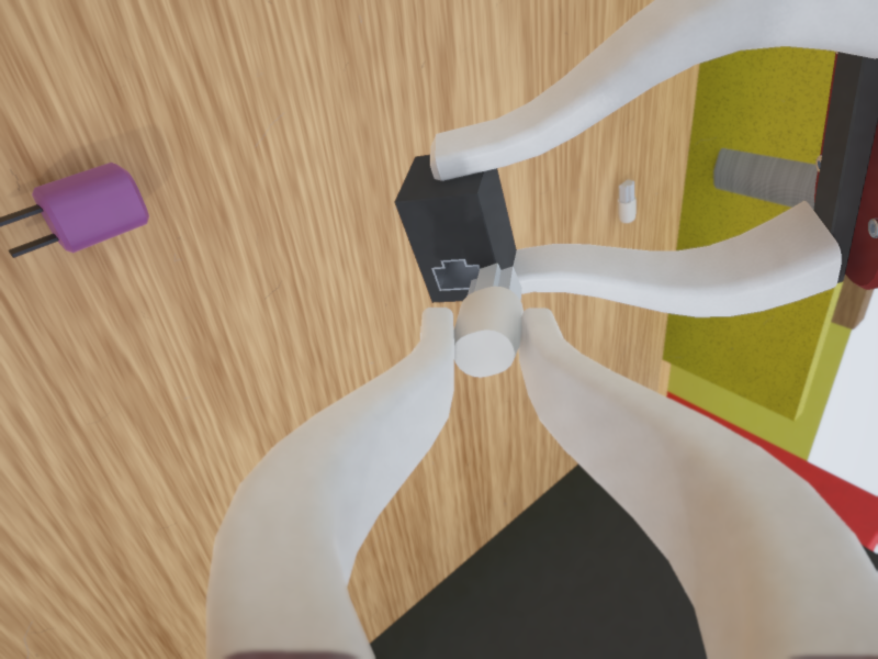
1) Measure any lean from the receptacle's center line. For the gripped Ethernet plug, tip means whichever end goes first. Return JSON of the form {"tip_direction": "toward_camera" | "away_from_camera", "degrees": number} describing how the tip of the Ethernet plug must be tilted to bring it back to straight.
{"tip_direction": "toward_camera", "degrees": 17}
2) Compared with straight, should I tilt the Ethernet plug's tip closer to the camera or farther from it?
Closer to the camera.
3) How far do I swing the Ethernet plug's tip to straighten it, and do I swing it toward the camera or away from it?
17°, toward the camera
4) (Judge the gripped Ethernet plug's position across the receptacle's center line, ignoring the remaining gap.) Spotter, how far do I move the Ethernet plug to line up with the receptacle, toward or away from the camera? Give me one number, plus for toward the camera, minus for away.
-5.1 mm
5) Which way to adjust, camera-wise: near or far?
Far.
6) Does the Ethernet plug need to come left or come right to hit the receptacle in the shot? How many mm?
Left, 10.2 mm
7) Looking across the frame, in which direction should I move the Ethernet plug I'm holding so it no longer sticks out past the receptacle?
To the left.
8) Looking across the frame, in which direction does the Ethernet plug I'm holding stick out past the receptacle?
To the right.
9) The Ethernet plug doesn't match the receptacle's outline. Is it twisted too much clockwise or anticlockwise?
anticlockwise
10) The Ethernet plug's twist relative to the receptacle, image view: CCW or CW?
CCW
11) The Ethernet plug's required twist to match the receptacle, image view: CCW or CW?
CW
